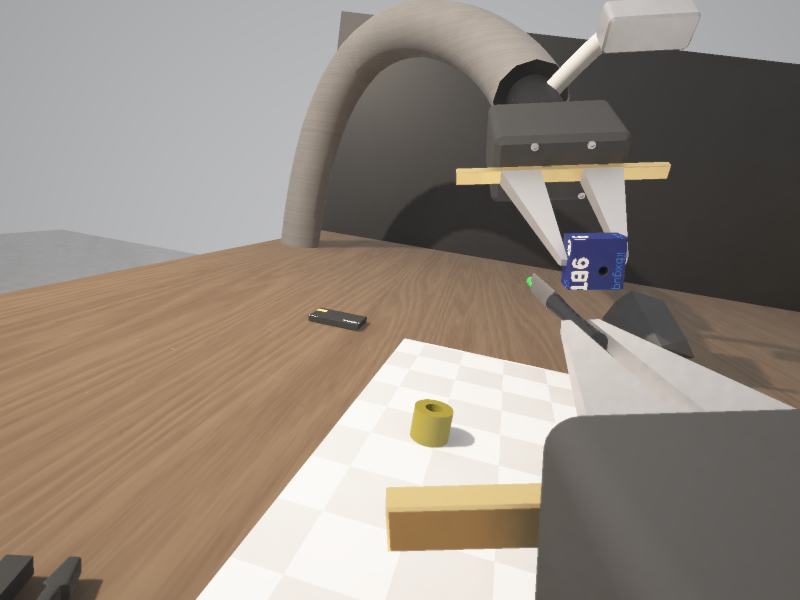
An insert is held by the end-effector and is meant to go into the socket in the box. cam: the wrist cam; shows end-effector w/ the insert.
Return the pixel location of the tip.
[530, 280]
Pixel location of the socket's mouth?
[603, 271]
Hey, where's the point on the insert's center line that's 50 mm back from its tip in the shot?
[564, 312]
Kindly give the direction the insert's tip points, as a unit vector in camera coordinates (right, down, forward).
[0.00, -0.29, 0.96]
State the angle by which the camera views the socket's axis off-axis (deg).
21.7°
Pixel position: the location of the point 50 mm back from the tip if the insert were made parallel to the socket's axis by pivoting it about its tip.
[552, 312]
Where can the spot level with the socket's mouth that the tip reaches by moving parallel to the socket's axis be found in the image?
[530, 280]
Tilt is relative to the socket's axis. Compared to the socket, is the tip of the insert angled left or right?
Left.
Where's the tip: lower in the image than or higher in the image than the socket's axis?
lower
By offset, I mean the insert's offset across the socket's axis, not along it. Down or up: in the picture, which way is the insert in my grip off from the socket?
down
